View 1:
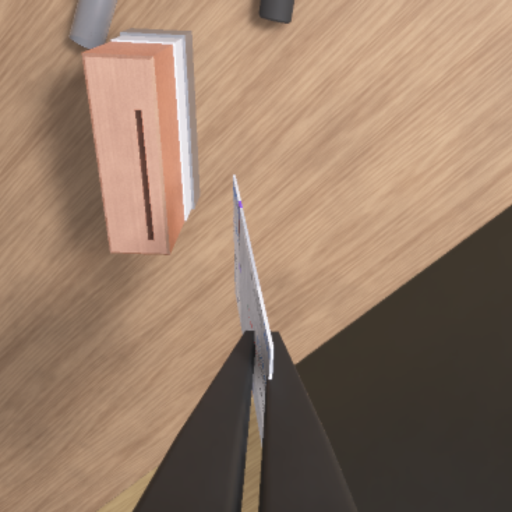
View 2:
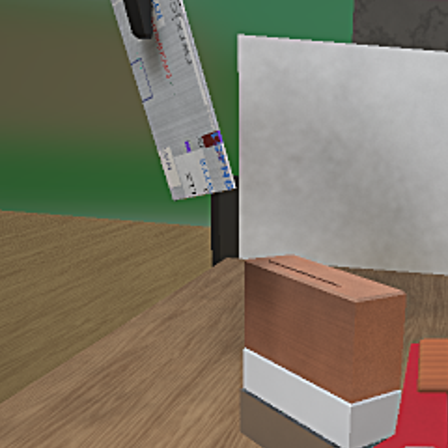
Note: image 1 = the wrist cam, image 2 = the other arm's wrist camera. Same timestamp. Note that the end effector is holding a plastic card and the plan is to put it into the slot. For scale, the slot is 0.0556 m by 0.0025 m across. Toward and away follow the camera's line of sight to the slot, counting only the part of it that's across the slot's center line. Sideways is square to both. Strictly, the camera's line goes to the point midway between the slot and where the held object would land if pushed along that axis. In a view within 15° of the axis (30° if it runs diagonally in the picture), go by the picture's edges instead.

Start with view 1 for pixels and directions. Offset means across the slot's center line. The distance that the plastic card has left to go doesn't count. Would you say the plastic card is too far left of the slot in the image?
No
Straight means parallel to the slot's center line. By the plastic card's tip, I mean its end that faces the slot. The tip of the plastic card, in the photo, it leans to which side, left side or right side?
left
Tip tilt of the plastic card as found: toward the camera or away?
As found, the tip is tilted 7° toward the camera.
